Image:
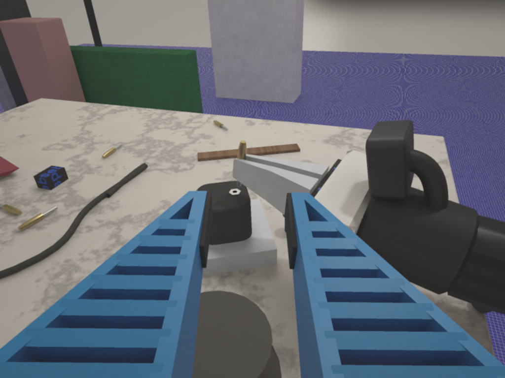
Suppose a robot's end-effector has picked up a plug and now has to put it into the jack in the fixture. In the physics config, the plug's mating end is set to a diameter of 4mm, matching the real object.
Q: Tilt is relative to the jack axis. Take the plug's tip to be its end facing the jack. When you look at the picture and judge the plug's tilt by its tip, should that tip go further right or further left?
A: The tip should go further right.
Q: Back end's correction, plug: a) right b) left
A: b
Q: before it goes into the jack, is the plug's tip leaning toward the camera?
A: no
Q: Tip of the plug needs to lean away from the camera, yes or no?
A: No
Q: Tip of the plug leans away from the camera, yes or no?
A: Yes
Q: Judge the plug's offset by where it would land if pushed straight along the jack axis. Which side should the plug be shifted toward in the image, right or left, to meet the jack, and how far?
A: Left, 3.9 mm
